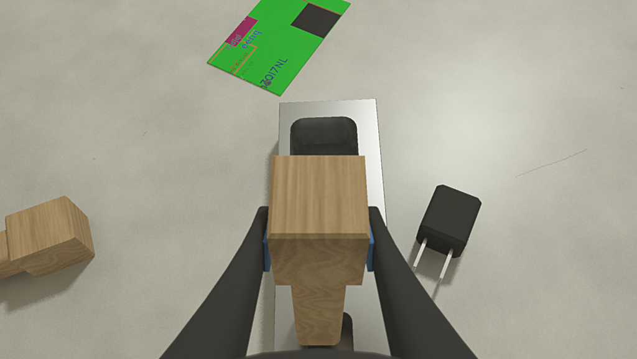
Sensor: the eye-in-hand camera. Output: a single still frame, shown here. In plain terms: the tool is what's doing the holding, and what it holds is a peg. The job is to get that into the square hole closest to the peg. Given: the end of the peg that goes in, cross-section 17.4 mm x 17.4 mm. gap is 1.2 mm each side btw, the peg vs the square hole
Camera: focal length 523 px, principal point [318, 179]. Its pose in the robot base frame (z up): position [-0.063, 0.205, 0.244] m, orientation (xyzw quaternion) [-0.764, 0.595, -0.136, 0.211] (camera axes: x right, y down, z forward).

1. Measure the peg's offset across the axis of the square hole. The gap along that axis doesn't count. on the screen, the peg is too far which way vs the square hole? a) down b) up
b
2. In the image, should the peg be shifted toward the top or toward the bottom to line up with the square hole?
Toward the bottom
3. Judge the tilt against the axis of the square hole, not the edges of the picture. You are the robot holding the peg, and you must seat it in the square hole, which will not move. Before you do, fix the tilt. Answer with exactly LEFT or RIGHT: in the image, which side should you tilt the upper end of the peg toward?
LEFT
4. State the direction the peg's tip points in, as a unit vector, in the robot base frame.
[-0.09, 0.02, -1.00]
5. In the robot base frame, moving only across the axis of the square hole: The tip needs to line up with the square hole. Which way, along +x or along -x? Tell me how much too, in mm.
2.8 mm -x
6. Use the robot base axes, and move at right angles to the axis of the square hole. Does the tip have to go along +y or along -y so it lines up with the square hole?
-y
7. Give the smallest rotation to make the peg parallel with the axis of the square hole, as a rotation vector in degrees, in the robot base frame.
[-1, -5, 0]
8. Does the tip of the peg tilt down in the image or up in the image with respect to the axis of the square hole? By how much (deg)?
4.9° down
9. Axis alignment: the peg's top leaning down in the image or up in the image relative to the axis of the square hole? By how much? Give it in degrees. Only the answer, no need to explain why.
4.9° up
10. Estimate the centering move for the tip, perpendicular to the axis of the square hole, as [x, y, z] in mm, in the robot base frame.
[-2.8, -4.9, 0.0]
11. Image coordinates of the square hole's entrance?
[328, 336]
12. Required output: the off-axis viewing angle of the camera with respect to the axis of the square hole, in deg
12.4
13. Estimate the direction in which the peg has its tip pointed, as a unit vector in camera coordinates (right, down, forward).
[0.00, 0.56, 0.83]
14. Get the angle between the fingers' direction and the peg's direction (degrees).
51.8
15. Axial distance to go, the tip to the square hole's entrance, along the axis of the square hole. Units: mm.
Can't tell exactly when looking along the axis: probably 1 to 25 mm. A look from the side would help.
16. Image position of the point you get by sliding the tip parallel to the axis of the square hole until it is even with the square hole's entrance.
[319, 326]
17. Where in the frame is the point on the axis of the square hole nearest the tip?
[328, 333]
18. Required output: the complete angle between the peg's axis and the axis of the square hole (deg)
5.5
